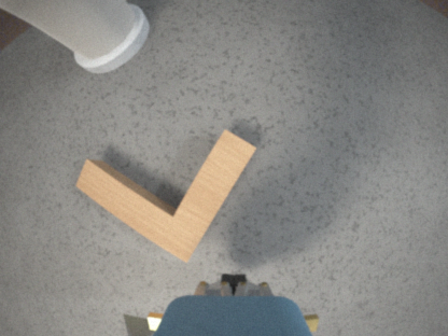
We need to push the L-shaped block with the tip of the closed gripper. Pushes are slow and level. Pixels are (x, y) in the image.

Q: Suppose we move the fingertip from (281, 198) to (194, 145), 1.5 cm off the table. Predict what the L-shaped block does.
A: It slides, and turns counterclockwise by about 40° (seen from above).
